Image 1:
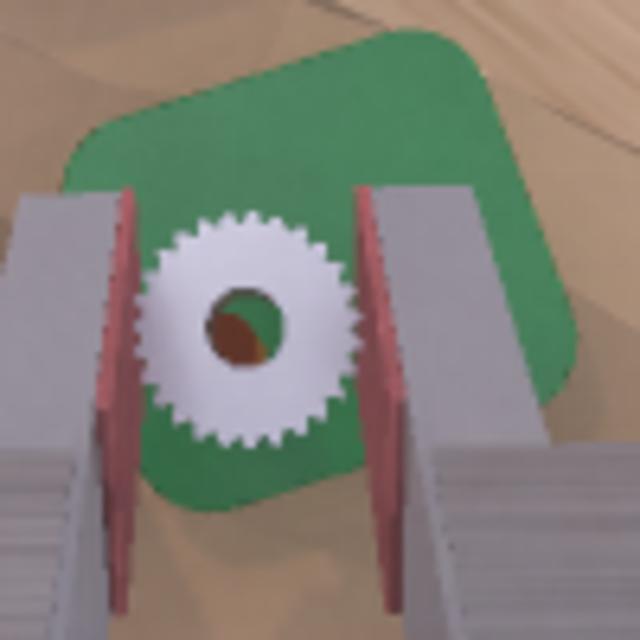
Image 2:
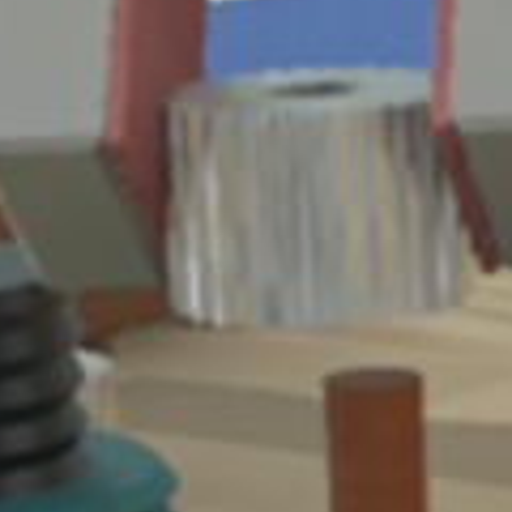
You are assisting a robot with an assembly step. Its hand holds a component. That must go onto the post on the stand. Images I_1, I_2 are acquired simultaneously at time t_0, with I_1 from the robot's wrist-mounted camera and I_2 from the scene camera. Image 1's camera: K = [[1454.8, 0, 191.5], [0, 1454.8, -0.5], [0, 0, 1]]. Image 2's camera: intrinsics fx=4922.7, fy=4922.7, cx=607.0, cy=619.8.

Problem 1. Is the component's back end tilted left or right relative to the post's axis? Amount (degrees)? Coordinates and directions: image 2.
0°

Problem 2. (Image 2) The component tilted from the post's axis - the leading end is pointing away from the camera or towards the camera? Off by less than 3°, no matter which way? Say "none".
none

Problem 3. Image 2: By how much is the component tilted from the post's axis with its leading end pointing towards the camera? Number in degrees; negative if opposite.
0

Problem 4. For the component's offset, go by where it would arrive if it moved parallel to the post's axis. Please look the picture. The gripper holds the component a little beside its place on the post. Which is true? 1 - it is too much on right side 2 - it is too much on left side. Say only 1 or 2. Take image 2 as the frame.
2

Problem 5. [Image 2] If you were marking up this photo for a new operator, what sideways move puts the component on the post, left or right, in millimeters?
Right, 3.5 mm

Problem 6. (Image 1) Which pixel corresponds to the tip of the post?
(223, 347)

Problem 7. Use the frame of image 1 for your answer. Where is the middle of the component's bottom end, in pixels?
(250, 333)

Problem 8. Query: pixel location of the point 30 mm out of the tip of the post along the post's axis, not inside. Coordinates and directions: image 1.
(207, 336)

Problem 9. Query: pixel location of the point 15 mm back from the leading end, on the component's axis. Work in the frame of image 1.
(245, 328)

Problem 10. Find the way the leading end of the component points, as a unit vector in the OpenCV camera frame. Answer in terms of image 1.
[0.07, 0.26, 0.96]

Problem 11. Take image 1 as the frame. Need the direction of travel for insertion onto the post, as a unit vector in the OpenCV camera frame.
[0.07, 0.26, 0.96]

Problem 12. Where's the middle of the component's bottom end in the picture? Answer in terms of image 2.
(324, 299)

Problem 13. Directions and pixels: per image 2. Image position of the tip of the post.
(373, 377)

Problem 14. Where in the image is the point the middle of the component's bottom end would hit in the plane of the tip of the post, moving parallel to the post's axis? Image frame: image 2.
(328, 380)

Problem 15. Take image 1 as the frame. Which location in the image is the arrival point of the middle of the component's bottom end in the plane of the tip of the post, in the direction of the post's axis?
(252, 335)

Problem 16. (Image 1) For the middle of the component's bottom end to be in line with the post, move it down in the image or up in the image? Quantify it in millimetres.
down, 1.3 mm
